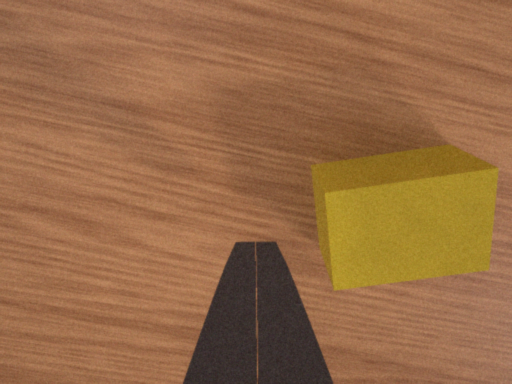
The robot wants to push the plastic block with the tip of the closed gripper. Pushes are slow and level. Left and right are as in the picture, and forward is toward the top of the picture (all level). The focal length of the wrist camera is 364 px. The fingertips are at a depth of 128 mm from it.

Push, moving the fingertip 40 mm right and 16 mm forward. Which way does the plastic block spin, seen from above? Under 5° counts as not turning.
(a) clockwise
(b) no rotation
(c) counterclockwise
a
